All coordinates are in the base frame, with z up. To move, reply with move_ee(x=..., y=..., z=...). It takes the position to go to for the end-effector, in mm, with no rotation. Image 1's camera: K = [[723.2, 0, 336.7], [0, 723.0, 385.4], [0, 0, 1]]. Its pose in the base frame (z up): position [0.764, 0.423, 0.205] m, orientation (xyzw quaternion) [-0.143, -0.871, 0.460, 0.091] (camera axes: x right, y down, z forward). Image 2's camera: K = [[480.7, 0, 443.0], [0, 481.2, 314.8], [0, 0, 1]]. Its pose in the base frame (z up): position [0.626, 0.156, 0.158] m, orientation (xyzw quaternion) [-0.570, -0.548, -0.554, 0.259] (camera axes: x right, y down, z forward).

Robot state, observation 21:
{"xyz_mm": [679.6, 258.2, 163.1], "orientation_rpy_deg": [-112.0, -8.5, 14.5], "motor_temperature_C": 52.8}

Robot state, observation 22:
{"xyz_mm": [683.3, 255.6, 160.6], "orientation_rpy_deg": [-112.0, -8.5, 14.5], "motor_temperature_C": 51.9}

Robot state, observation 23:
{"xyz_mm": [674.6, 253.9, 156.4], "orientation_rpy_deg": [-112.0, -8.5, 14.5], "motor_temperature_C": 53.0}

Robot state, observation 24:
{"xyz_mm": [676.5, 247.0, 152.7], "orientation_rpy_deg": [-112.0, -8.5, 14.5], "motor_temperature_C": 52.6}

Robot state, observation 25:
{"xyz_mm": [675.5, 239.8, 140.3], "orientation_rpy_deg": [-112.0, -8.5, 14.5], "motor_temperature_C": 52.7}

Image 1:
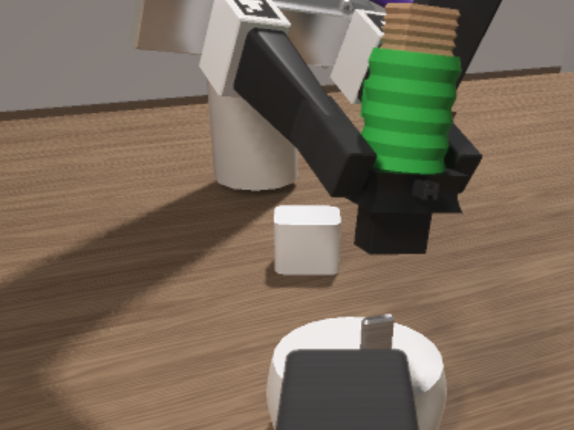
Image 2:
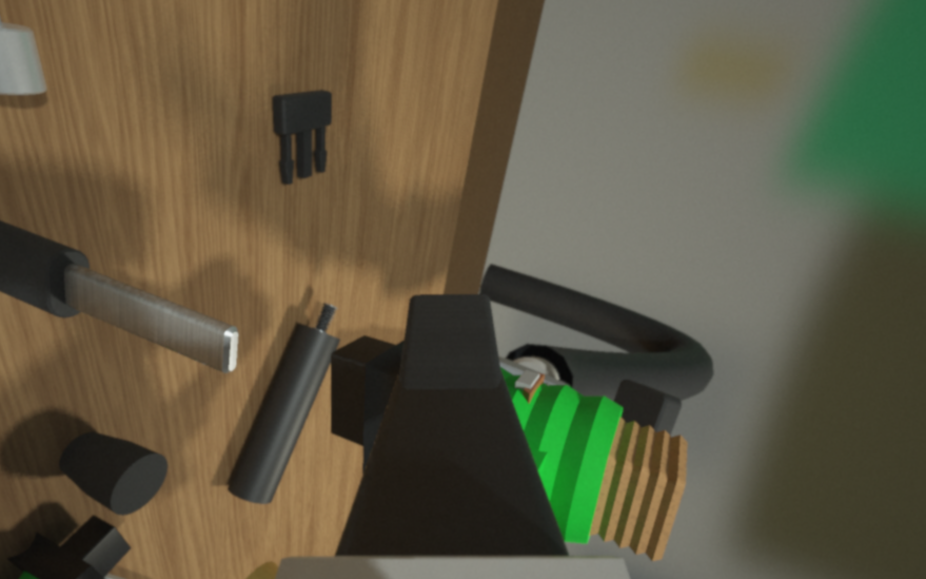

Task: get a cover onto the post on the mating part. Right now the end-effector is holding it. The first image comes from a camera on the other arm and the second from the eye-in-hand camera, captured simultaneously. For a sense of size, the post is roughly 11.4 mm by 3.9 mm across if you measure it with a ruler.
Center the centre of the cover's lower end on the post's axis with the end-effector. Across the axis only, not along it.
move_ee(x=675.5, y=234.8, z=140.3)
